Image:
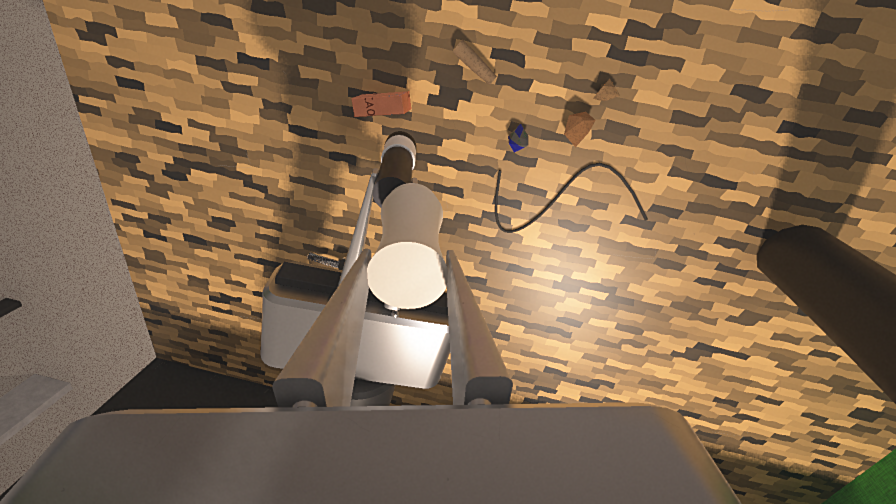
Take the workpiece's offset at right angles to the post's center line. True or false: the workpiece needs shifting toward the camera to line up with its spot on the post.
True
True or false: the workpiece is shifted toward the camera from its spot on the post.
False
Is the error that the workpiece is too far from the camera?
Yes
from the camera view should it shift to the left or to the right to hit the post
to the left
